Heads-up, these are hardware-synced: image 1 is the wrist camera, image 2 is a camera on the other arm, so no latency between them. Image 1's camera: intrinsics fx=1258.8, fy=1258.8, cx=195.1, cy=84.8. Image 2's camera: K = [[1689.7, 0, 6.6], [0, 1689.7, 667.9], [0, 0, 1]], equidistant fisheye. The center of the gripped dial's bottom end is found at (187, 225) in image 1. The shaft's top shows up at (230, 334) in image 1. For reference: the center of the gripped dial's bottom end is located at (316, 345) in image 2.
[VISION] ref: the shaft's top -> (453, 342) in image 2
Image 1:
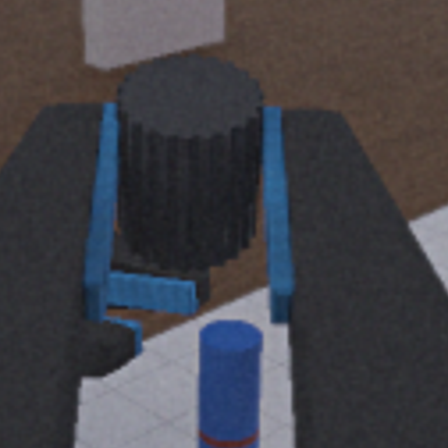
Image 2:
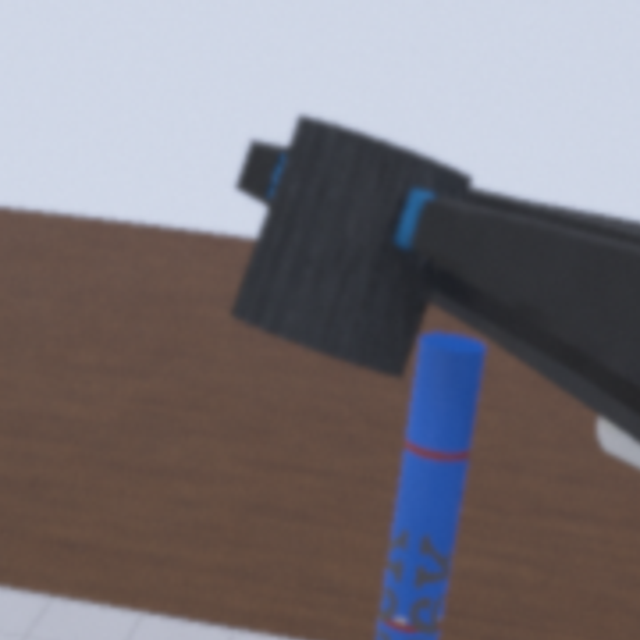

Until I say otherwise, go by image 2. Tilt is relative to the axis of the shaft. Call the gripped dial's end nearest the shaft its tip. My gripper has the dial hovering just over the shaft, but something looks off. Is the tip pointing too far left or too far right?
Too far left.

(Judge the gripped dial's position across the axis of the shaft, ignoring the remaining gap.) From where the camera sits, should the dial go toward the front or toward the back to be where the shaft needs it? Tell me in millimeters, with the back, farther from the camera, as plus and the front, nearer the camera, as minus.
+20 mm

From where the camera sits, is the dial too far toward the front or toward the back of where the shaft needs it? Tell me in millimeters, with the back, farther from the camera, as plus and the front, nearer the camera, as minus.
-20 mm

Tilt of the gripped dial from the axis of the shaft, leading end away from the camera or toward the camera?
Toward

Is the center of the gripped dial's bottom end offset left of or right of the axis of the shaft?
Left

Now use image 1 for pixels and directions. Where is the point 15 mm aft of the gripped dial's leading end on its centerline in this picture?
(189, 132)

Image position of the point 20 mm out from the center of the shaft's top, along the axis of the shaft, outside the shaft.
(235, 167)

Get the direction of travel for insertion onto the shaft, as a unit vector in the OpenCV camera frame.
[-0.02, 0.95, 0.30]

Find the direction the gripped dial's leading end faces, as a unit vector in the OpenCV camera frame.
[-0.02, 0.82, 0.57]

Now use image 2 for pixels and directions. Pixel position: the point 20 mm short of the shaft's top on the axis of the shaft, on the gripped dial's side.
(477, 161)

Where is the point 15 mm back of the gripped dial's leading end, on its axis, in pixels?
(367, 200)

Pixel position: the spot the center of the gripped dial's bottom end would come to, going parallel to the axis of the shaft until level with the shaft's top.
(313, 372)

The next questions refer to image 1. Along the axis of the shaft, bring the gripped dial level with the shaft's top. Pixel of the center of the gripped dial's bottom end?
(187, 245)

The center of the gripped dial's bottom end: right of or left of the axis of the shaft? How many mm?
5 mm left

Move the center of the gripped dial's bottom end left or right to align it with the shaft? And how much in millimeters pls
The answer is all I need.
5 mm right
